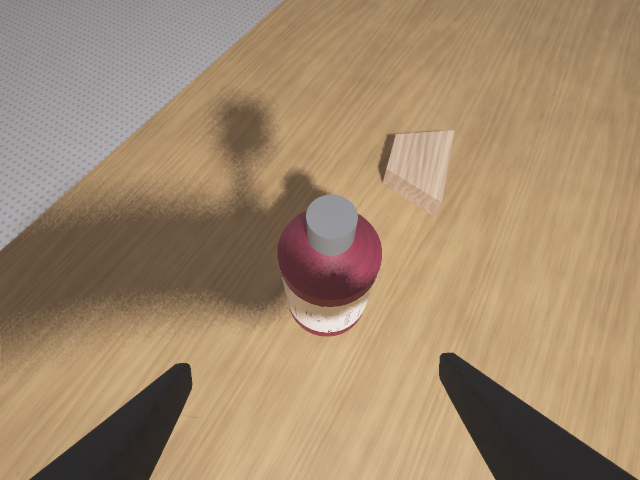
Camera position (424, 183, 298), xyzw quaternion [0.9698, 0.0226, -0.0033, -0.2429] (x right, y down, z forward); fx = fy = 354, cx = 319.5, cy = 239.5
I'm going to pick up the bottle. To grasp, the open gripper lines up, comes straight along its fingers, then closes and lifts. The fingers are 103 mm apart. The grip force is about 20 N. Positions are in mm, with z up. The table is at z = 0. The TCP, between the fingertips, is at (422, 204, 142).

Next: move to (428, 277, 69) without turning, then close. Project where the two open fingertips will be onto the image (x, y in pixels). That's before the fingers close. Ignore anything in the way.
(256, 278) and (404, 273)

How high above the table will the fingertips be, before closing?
69 mm

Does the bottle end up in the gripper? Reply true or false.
true

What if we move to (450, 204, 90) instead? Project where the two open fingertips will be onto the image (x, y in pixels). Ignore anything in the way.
(272, 390) and (461, 383)

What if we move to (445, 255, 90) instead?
(273, 300) and (441, 294)

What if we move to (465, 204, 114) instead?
(298, 387) and (510, 378)

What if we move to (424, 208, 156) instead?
(187, 361) and (453, 351)
